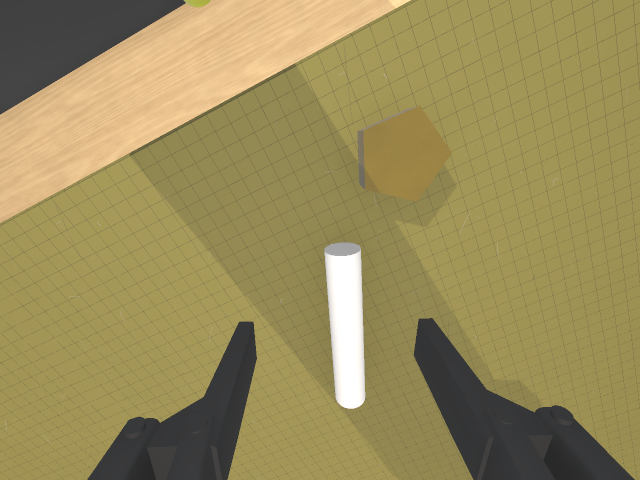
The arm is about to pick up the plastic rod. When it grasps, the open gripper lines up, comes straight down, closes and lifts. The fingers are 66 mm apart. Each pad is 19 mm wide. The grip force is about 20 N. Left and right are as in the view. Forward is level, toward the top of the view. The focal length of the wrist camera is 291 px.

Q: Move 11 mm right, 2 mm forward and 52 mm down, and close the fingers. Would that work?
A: No.

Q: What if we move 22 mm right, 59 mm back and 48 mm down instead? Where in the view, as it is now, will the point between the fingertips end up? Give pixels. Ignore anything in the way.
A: (362, 365)

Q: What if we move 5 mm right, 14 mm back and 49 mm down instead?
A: (337, 303)

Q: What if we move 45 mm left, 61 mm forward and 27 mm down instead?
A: (226, 180)

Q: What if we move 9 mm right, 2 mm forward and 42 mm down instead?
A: (345, 284)
